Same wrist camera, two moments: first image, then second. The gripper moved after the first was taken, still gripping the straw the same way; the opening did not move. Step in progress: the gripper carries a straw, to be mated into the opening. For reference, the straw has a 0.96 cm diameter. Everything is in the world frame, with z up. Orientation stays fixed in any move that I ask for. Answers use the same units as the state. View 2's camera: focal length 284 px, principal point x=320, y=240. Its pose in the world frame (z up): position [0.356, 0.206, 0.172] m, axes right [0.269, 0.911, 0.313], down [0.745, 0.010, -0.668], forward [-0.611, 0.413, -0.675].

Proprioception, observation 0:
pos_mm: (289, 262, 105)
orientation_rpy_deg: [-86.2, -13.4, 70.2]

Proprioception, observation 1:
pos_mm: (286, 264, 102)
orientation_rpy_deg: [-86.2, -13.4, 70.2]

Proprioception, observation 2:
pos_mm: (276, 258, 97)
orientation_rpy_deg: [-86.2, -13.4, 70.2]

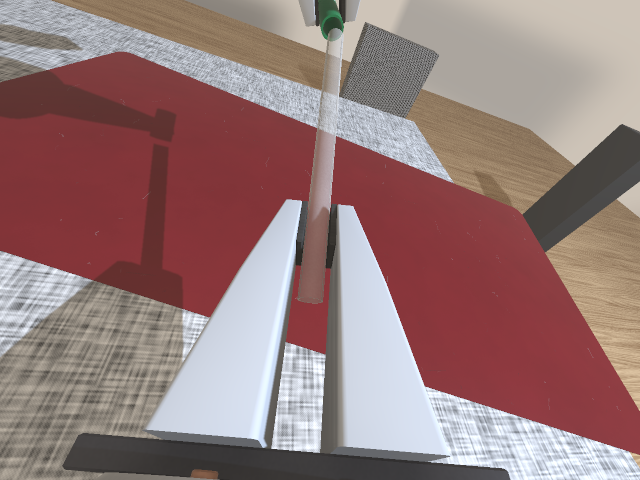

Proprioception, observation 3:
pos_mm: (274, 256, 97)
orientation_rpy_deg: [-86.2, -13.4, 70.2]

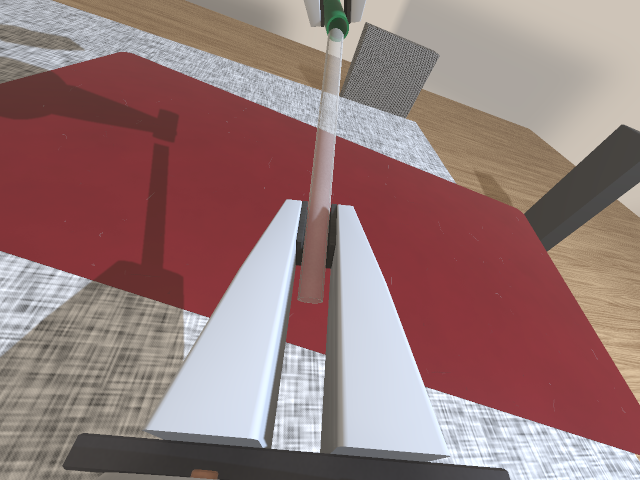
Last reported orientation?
[-86.2, -13.4, 70.2]

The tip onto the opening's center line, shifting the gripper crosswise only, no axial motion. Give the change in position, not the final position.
(0, 2, 2)
